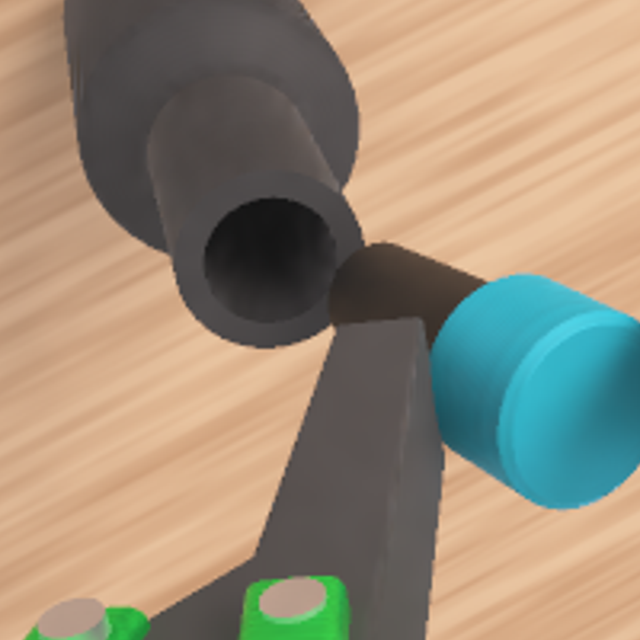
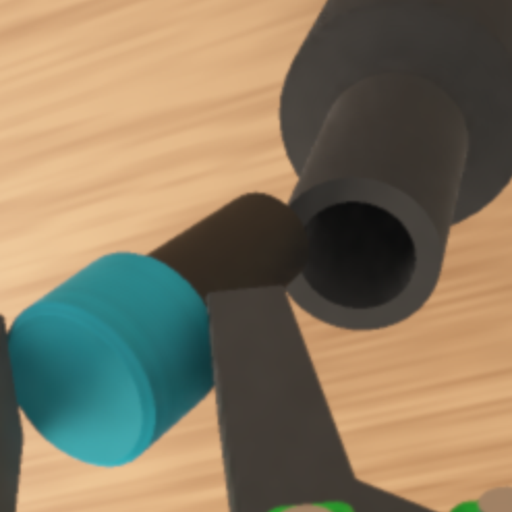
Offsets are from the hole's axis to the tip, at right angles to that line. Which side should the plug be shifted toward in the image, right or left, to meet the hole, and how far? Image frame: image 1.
Left, 9.0 mm

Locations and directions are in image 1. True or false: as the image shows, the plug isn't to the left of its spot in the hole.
True

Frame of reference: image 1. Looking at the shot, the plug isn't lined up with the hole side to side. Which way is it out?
Right

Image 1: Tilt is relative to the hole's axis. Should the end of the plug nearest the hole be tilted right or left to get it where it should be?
right

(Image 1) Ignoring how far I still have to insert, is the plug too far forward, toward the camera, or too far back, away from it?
It's too far back.

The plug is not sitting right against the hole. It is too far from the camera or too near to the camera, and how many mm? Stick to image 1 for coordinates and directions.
Too far from the camera, by 6.7 mm.
